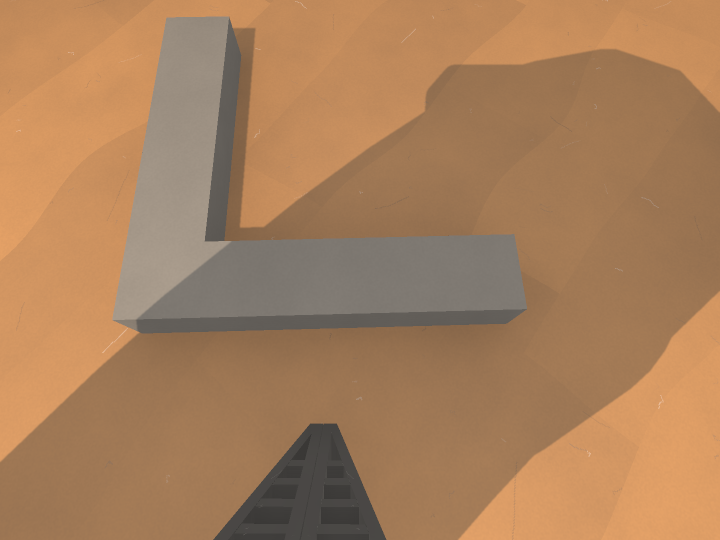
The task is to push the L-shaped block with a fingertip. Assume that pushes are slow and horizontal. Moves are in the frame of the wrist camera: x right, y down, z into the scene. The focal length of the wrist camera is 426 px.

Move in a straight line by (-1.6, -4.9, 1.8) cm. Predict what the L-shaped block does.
It slides along with almost no turn.
